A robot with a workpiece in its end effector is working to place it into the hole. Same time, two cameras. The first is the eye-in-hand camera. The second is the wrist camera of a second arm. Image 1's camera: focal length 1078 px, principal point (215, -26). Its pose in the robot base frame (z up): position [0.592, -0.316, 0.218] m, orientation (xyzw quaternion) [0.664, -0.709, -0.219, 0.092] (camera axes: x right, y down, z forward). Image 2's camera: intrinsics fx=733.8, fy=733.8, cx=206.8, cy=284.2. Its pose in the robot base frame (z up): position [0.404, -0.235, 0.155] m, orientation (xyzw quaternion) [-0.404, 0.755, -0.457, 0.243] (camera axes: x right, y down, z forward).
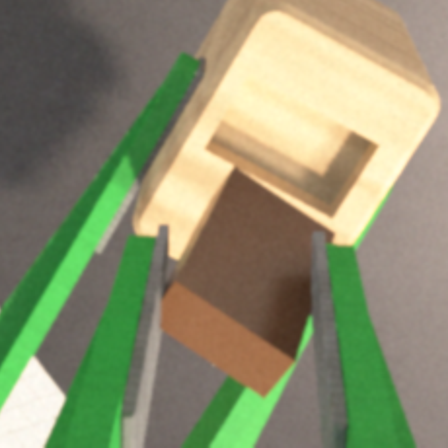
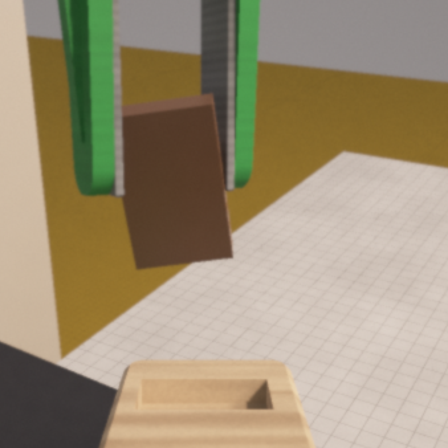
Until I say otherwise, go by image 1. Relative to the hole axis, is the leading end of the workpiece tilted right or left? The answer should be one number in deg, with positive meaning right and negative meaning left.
14
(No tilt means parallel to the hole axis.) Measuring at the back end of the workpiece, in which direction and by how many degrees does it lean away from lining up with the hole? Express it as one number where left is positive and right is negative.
+14°
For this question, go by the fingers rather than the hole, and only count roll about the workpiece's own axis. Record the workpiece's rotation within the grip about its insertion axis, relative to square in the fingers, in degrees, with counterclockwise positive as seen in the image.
-28°
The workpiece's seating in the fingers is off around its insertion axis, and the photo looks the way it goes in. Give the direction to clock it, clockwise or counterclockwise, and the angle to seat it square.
counterclockwise, 28°
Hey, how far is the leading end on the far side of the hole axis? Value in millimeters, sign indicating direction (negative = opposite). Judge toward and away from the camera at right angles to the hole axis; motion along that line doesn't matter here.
-0.5
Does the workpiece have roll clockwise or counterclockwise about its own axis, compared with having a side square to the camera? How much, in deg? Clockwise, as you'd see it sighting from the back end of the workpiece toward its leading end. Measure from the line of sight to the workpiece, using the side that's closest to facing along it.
12° clockwise
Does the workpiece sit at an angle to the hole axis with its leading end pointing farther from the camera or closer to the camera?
Closer
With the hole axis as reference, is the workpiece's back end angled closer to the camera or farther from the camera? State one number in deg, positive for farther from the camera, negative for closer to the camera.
7
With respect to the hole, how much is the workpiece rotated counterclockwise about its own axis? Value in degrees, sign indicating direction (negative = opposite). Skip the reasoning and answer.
-2
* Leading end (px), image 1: (271, 216)
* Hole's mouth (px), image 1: (291, 147)
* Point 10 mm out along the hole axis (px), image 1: (293, 172)
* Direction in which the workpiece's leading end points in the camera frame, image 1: [0.28, -0.35, 0.89]
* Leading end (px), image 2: (185, 255)
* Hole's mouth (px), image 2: (203, 393)
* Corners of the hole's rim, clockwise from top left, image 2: (141, 378), (266, 378), (273, 409), (133, 409)
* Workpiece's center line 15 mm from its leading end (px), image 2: (171, 171)
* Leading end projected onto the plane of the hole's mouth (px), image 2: (186, 396)
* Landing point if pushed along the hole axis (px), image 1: (270, 145)
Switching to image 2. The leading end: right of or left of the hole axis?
Left
